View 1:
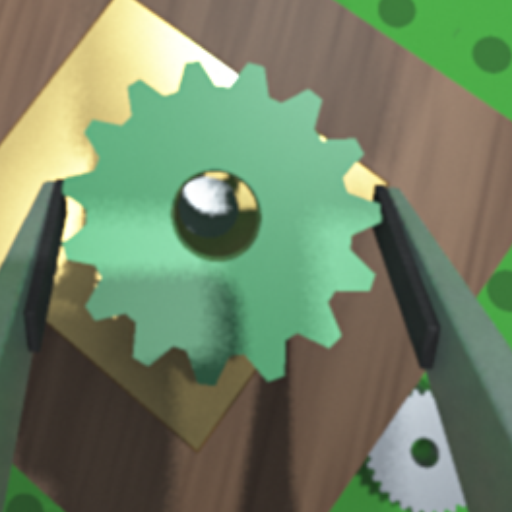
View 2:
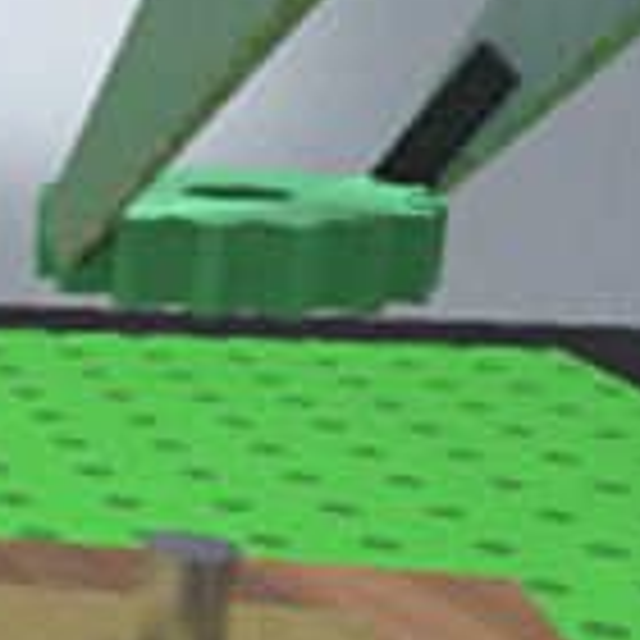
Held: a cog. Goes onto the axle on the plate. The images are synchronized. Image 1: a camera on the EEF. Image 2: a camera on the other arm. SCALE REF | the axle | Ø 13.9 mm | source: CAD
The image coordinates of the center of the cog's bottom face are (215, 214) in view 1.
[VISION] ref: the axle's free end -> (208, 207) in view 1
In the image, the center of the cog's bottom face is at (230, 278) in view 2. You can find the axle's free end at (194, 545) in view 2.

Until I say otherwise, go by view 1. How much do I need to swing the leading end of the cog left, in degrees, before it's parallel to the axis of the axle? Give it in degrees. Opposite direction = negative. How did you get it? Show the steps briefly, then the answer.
Leading end at (215, 214)
10 mm back along its center line: (215, 215)
If it were straight, that would be at (218, 216)
The difference has a component of 2.2 px left
At about 5.92 px/mm, that's 2.2 / 5.92 = 0.4 mm
Its tail end leans asin(0.4 / 10) = 2° that way, so its leading end points right
Answer: 2
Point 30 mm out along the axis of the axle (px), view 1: (213, 212)
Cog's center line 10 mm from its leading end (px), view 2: (237, 205)
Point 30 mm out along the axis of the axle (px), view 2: (222, 341)
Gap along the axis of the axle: 38.9 mm
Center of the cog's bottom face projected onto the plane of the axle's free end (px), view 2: (193, 545)
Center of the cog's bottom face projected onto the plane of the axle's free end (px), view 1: (208, 207)
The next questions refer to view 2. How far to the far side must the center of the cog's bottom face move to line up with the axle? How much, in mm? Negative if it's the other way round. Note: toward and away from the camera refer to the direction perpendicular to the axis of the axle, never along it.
0.0
